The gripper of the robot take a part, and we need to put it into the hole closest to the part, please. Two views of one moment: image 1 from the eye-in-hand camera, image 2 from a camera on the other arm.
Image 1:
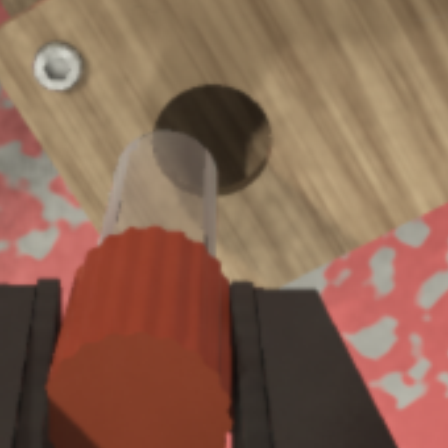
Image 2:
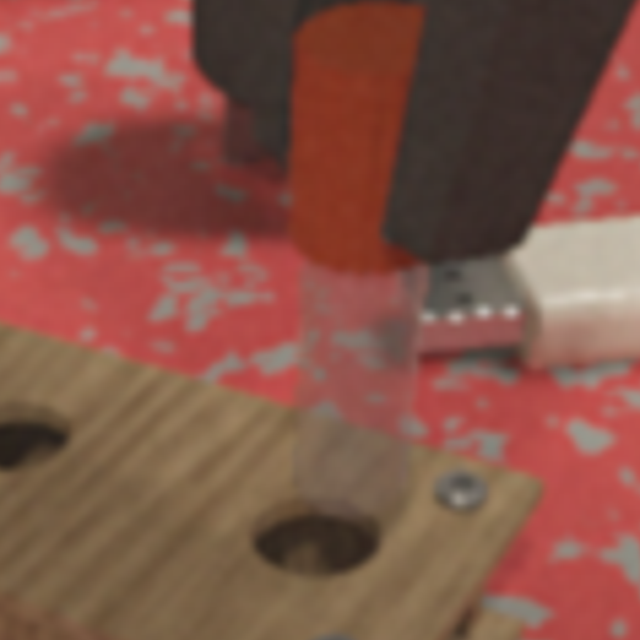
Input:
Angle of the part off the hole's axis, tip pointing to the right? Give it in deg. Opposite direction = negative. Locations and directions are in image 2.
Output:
-1
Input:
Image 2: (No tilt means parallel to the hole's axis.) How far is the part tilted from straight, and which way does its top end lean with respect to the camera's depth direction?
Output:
2 degrees, top end toward the camera
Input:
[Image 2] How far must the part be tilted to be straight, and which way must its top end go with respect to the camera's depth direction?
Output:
2 degrees, top end away from the camera
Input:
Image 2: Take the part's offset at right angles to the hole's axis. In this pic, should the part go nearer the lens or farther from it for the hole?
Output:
Farther
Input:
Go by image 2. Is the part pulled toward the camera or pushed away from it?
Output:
pulled
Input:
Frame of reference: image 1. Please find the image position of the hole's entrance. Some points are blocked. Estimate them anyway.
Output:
[212, 141]
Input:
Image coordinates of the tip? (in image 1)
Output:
[166, 174]
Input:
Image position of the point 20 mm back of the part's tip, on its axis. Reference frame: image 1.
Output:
[153, 281]
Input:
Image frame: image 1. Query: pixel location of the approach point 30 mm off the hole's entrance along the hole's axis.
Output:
[222, 294]
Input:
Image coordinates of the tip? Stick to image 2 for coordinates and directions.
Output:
[347, 485]
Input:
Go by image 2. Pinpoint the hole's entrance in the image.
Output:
[316, 535]
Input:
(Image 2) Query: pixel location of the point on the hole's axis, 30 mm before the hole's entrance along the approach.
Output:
[327, 213]
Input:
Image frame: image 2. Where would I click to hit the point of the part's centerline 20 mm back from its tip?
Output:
[364, 266]
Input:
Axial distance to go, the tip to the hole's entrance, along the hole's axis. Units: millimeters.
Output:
7.9 mm
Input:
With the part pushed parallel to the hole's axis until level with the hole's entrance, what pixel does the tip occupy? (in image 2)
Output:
[344, 561]
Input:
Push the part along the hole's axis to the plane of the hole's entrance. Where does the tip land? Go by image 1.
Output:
[167, 142]
